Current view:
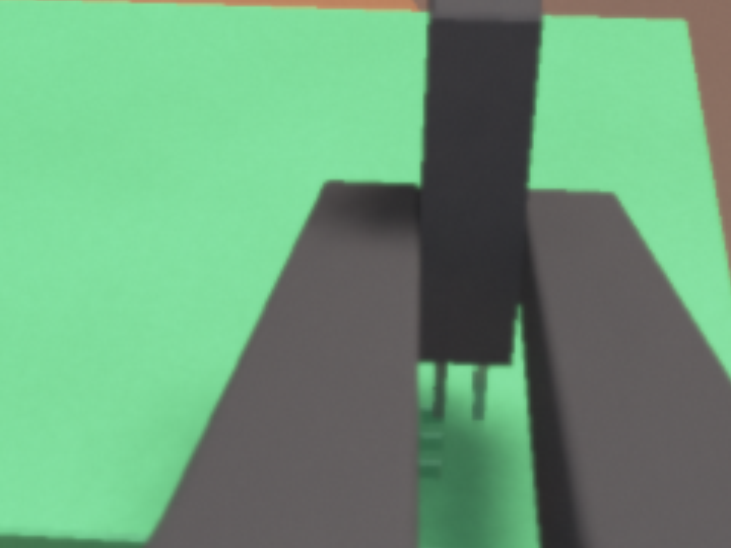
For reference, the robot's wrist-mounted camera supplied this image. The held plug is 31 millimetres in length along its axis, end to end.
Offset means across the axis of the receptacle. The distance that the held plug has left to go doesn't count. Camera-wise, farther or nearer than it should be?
Farther
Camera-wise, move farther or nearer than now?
Nearer
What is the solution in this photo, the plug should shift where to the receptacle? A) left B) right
A
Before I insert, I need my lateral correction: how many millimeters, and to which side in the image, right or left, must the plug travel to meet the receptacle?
2.9 mm, left
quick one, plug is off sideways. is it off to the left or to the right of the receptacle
to the right
